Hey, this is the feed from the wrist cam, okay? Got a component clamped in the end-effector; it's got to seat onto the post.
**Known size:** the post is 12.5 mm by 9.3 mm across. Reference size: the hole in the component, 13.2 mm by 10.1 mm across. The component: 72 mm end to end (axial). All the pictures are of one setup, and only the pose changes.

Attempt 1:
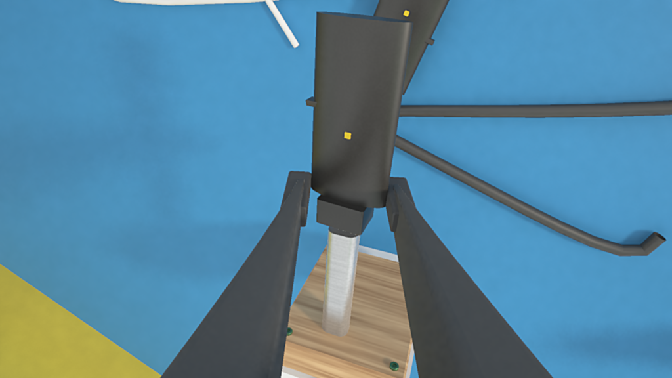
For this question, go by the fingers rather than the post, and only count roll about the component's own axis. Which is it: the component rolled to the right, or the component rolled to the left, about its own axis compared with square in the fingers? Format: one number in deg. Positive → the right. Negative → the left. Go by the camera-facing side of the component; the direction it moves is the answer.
-23
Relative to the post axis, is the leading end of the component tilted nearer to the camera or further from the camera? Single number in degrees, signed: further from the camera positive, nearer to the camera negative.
1
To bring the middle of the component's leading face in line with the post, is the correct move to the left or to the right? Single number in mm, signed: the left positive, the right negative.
-0.1
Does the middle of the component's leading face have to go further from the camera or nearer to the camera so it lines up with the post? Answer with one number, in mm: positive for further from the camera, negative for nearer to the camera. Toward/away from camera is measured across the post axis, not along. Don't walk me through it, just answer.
0.0
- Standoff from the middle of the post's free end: 4.9 mm

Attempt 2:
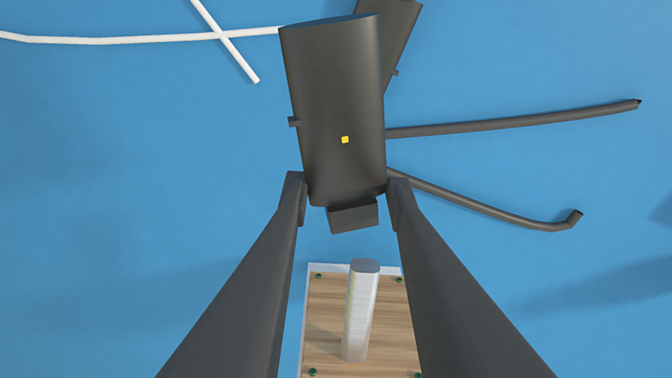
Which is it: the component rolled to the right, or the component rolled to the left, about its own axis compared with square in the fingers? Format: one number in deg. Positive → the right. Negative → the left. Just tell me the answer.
11
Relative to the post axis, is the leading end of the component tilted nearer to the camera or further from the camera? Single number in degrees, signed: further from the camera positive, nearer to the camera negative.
5
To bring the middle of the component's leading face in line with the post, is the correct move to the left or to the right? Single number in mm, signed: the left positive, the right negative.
-7.6
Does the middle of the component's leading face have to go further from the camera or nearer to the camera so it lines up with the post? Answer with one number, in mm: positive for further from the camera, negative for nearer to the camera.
-1.2
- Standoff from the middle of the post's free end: 21.4 mm

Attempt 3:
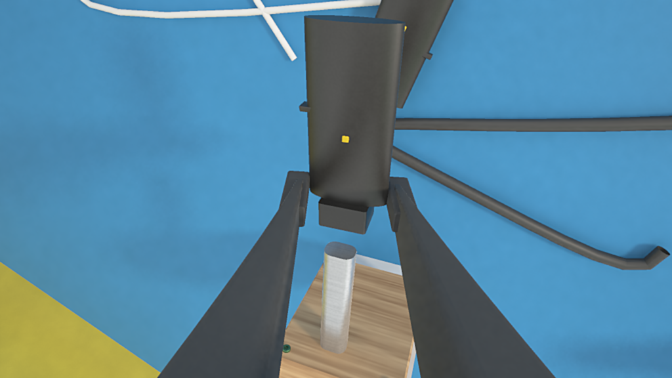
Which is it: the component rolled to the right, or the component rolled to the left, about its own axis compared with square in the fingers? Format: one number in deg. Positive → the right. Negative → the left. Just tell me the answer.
-17
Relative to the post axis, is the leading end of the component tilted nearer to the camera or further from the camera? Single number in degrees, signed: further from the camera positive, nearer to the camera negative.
3
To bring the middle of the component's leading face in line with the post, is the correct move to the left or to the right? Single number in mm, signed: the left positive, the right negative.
1.6
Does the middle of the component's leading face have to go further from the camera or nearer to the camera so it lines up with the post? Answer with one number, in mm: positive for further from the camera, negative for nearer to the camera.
-5.5
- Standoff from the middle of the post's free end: 11.5 mm

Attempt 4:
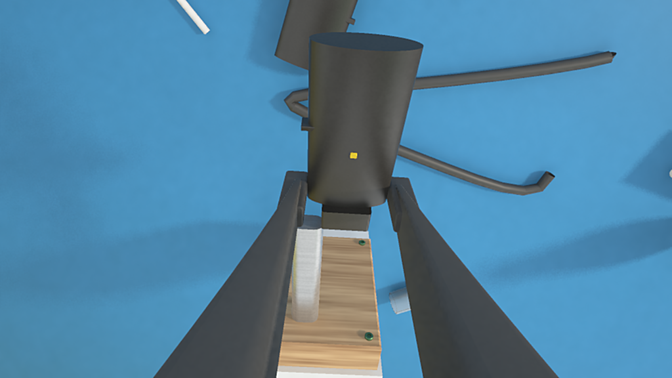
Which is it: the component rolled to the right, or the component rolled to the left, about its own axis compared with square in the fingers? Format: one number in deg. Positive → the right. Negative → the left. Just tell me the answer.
0
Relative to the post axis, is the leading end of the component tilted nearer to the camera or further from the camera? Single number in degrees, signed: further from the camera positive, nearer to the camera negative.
14
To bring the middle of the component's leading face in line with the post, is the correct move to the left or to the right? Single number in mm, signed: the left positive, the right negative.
14.3
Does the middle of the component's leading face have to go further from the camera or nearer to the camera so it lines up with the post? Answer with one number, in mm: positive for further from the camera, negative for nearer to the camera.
-2.3
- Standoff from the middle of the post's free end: 2.6 mm

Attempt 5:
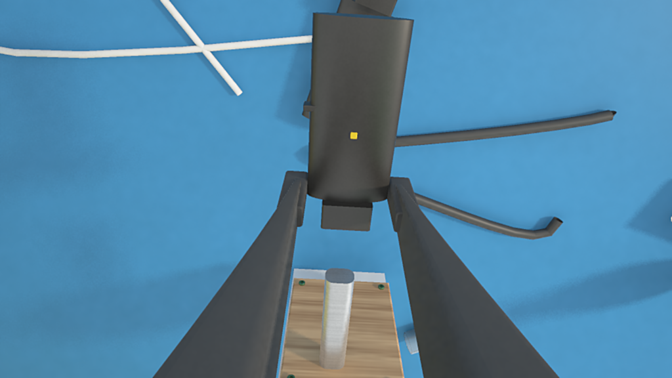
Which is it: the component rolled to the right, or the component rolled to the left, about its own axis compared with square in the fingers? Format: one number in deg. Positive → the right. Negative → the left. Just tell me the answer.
0
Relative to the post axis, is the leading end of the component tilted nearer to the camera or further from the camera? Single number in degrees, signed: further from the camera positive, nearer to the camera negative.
0
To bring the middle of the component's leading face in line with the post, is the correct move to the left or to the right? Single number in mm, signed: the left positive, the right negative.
0.0
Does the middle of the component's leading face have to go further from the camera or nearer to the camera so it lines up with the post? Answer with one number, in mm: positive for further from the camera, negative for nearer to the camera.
0.0
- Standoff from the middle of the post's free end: 29.0 mm
